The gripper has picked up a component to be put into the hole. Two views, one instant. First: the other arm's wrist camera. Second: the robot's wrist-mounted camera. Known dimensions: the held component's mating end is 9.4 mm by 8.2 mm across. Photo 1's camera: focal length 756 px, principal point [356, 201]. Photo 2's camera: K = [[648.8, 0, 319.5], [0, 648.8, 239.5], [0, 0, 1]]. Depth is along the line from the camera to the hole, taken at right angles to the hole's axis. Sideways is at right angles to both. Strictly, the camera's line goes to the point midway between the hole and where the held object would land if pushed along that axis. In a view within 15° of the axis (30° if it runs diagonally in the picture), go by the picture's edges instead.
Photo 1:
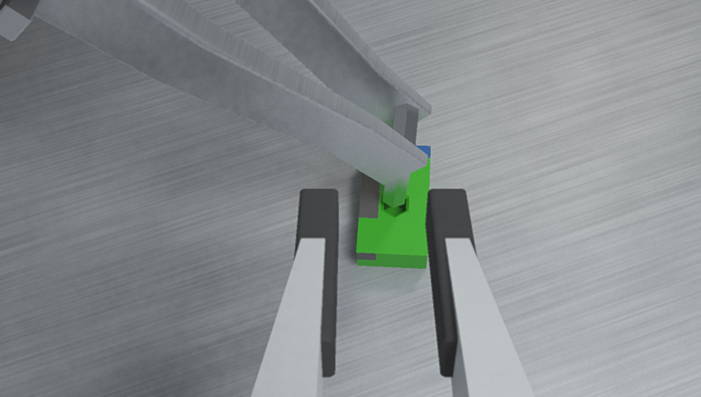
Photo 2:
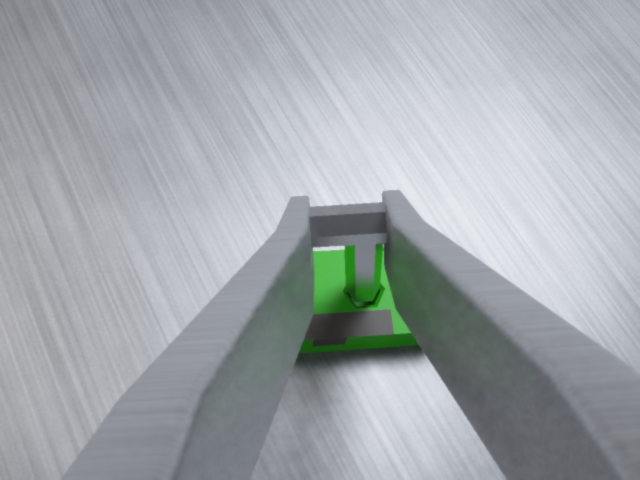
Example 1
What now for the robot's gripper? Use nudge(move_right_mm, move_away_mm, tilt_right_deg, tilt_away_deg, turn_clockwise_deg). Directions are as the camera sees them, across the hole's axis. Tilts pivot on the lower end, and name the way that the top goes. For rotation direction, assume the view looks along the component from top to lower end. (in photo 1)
nudge(0.5, -0.8, -5, -7, -3)
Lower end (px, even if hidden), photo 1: [393, 198]
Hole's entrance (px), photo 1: [395, 203]
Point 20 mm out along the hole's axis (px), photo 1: [395, 177]
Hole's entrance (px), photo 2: [364, 290]
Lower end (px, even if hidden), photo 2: [362, 288]
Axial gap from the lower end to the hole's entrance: 3 mm
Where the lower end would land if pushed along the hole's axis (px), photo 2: [361, 292]
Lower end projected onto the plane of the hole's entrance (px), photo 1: [393, 201]
